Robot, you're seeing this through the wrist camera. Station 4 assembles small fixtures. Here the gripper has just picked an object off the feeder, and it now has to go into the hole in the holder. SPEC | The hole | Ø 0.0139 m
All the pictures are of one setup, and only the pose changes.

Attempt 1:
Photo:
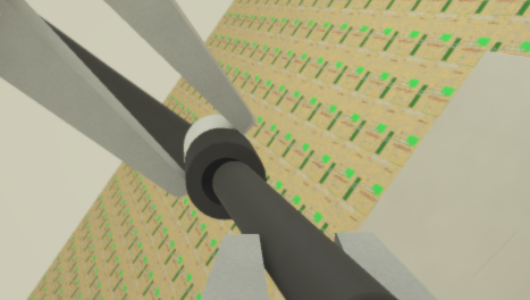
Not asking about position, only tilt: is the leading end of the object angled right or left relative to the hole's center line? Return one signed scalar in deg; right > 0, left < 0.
-6

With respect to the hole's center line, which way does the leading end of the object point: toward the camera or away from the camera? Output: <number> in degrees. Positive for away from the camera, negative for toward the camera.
2

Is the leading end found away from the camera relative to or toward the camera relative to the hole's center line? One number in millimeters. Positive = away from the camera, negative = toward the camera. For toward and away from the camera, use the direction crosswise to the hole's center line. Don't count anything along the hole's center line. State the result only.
1

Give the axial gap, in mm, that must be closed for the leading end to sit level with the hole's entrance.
1 mm

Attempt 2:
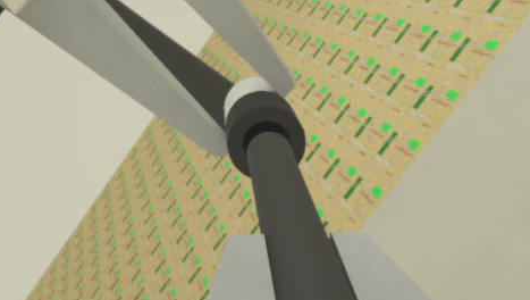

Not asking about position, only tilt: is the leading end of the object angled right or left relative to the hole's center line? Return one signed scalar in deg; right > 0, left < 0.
0

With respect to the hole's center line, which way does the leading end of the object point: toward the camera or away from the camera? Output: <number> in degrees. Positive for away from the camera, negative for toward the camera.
0

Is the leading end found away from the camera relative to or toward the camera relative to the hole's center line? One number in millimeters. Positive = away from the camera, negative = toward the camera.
0

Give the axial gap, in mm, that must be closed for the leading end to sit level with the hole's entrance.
8 mm
